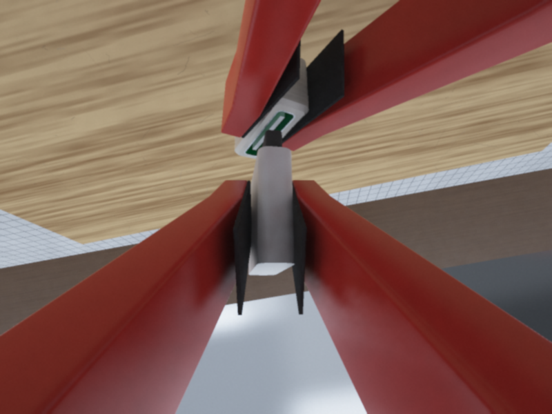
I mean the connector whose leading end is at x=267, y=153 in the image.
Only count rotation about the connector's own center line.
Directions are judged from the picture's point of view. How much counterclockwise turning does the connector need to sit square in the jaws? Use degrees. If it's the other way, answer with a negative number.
8
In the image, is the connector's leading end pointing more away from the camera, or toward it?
away
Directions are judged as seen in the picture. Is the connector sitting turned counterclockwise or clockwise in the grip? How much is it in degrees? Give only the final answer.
8 degrees clockwise
